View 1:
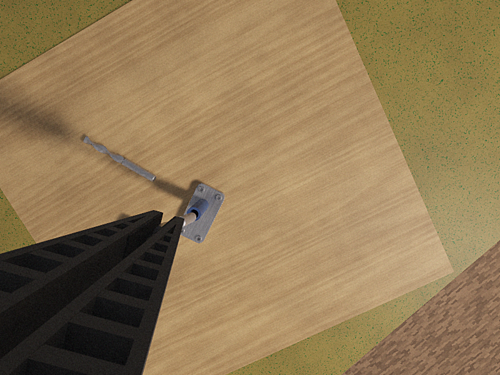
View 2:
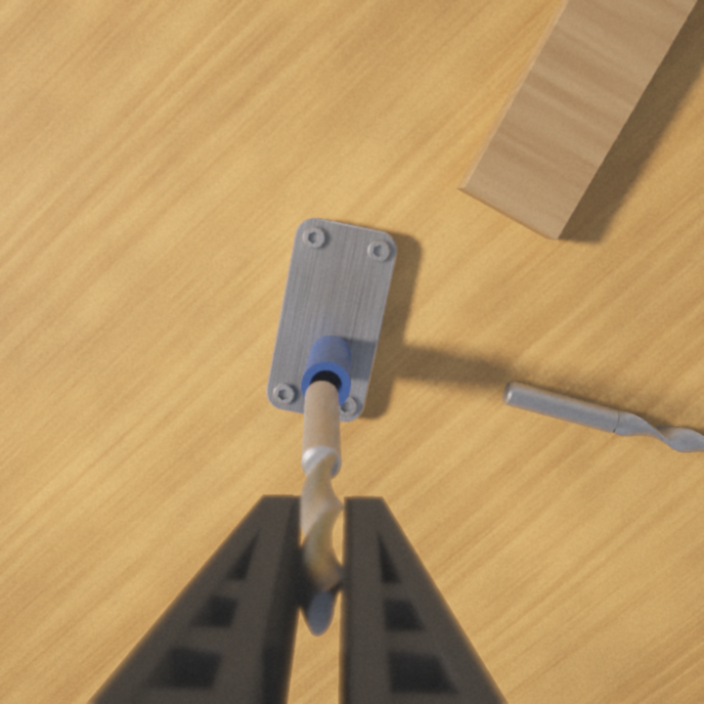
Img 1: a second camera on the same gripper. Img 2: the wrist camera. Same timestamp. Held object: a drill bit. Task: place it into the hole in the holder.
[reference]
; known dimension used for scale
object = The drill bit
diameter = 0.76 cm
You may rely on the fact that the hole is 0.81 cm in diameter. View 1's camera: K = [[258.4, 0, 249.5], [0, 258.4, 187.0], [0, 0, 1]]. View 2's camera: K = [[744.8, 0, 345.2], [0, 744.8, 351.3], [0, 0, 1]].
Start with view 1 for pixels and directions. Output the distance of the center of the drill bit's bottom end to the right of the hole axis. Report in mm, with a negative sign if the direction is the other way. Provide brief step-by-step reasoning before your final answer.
Leading end at (191, 217), hole at (193, 214)
Gap along the axis ≈ 9.1 mm
Pushed straight in, it lands at (194, 214)
Its miss has a component of 0.7 px to the right
Scale that way ≈ 1.18 px/mm
Offset = 0.7 / 1.18 = 0.6 mm
Answer: 0.6
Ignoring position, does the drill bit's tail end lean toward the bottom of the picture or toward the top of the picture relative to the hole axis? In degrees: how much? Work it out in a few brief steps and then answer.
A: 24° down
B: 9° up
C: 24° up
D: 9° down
Leading end at (191, 217)
20 mm back along its center line: (185, 220)
If it were straight, that would be at (185, 224)
The difference has a component of 4.0 px toward the top of the picture
At about 1.33 px/mm, that's 4.0 / 1.33 = 3.0 mm
Its tail end leans asin(3.0 / 20) = 9° that way, so its leading end points toward the bottom of the picture
Answer: B
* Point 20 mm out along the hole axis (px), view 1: (187, 220)
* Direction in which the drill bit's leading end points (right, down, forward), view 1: [0.02, 0.01, 1.00]
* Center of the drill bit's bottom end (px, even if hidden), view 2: (321, 395)
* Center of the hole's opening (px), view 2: (325, 386)
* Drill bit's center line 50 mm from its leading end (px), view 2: (321, 510)
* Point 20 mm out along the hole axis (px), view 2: (322, 407)
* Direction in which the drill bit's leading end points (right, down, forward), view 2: [-0.03, -0.33, 0.94]
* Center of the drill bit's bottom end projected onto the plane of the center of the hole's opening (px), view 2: (323, 385)
